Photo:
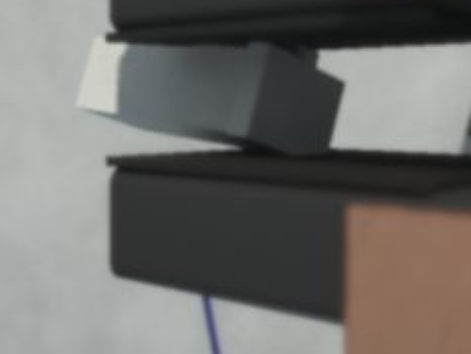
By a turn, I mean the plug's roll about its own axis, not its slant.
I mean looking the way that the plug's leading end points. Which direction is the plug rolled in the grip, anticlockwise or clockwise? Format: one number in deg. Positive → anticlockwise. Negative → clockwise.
-16
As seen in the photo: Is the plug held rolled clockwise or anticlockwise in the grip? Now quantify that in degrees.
16 degrees clockwise
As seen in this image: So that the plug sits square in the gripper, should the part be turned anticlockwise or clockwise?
Anticlockwise
